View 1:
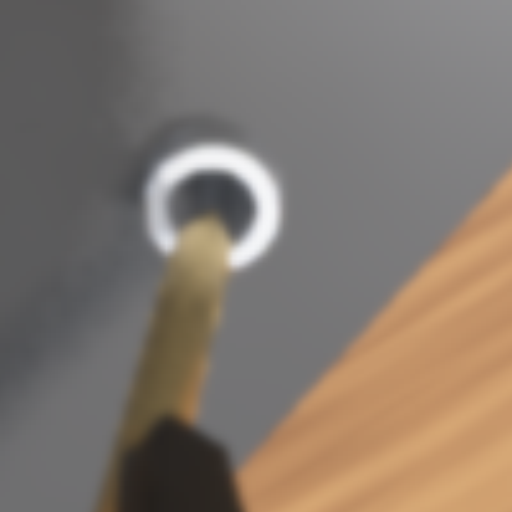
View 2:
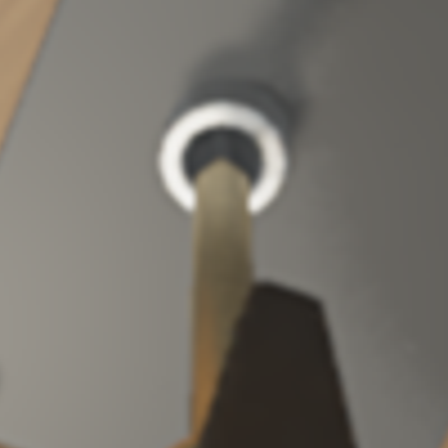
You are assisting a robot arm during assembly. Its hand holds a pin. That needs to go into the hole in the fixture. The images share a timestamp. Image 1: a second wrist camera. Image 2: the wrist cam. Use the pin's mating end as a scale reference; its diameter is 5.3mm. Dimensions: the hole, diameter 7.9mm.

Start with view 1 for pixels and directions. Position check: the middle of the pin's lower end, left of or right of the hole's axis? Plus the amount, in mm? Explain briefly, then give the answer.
Tip at [212, 214], hole at [211, 210]
Gap along the axis ≈ 0.2 mm
Pushed straight in, it lands at [212, 213]
Its miss has a component of 0.3 px right
Scale that way ≈ 11.12 px/mm
Offset = 0.3 / 11.12 = 0.0 mm
Final answer: 0.0 mm
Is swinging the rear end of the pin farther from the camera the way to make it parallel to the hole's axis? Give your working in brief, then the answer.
Tip at [212, 214]
30 mm back along its center line: [170, 373]
If it were straight, that would be at [205, 362]
The difference has a component of 13.8 px farther from the camera
At about 11.77 px/mm, that's 13.8 / 11.77 = 1.2 mm
Its rear end leans asin(1.2 / 30) = 2° that way, so its tip points closer to the camera
Final answer: No
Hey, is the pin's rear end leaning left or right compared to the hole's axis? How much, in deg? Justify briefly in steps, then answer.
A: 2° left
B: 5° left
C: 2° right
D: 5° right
Tip at [212, 214]
30 mm back along its center line: [170, 373]
If it were straight, that would be at [205, 362]
The difference has a component of 35.3 px left
At about 13.0 px/mm, that's 35.3 / 13.0 = 2.7 mm
Its rear end leans asin(2.7 / 30) = 5° that way, so its tip points right
Final answer: B
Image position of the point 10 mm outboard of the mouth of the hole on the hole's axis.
[210, 254]
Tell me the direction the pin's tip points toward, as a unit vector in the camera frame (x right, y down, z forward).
[0.14, -0.34, 0.93]
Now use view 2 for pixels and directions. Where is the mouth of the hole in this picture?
[222, 164]
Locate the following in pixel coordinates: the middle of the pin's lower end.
[221, 162]
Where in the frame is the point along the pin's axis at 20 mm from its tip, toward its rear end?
[222, 242]
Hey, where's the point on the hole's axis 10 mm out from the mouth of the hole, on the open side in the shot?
[214, 208]
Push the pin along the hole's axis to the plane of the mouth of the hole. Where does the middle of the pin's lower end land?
[221, 161]
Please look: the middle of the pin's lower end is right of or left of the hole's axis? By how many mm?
0.1 mm left
